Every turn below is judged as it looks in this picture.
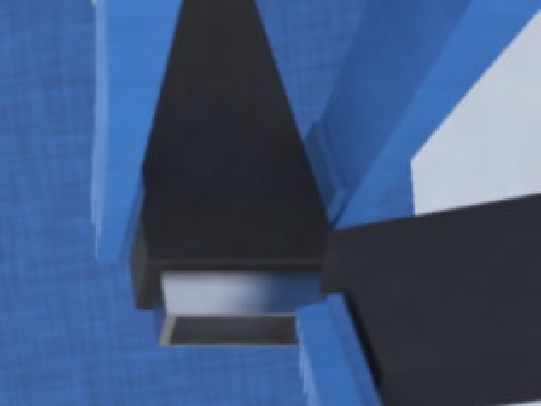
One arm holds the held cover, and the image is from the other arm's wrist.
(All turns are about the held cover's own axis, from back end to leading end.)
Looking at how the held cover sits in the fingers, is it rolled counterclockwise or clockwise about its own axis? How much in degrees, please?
6 deg clockwise

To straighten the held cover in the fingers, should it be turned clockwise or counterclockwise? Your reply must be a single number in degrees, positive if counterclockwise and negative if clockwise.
6
